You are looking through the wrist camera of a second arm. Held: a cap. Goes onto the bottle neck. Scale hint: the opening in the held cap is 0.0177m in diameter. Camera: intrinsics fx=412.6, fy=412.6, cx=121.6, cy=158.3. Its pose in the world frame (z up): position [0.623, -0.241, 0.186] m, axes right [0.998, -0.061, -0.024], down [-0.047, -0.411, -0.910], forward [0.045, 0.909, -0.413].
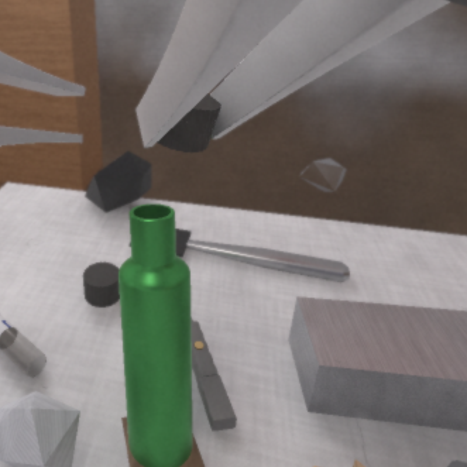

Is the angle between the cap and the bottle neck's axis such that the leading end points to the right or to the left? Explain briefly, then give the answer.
Leading end at [177, 137]
10 mm back along its center line: [184, 112]
If it were straight, that would be at [176, 110]
The difference has a component of 7.3 px to the right
At about 2.77 px/mm, that's 7.3 / 2.77 = 2.6 mm
Its rear end leans asin(2.6 / 10) = 15° that way, so its leading end points to the left
So: left

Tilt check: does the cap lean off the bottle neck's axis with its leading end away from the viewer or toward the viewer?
away

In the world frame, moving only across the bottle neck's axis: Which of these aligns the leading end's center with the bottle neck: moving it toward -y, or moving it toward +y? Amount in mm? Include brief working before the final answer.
Move to the right ≈ -10.0 mm, along [0.99, -0.14, 0.04]
Move away from the viewer ≈ -10.5 mm, along [0.15, 0.97, -0.17]
y: -10.0 × -0.14 + -10.5 × 0.97 = -8.8 mm
So: -y, 8.8 mm

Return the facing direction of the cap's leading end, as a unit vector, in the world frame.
[-0.21, 0.07, -0.97]

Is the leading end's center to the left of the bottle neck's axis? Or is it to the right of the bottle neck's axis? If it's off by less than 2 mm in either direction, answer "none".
right

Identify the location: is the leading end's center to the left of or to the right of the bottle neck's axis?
right

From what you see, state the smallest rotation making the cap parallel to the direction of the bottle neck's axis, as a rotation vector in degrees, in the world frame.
[-14, -13, 2]

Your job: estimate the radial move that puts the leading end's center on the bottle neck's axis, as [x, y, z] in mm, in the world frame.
[-11.4, -8.8, 1.4]

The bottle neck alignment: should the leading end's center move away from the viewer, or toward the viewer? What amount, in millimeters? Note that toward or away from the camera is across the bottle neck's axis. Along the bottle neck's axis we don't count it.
toward, 10.5 mm

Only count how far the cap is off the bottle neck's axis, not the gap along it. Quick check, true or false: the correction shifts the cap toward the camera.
True
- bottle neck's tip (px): [152, 211]
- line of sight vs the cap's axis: 67°
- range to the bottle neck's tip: 15.2 cm
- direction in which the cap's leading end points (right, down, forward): [-0.19, 0.87, 0.46]
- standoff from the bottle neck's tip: 25.1 mm
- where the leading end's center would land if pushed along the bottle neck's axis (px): [178, 201]
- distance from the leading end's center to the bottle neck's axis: 14.5 mm
